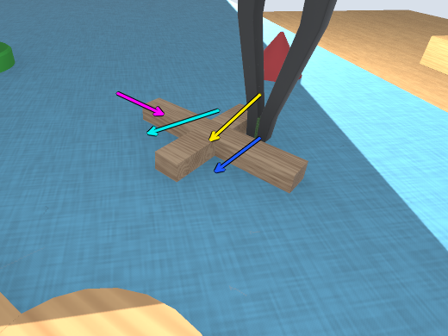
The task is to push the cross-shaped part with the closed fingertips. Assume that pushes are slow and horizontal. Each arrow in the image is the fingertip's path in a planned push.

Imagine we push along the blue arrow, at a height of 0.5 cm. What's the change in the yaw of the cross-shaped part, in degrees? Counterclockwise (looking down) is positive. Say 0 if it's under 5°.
-35
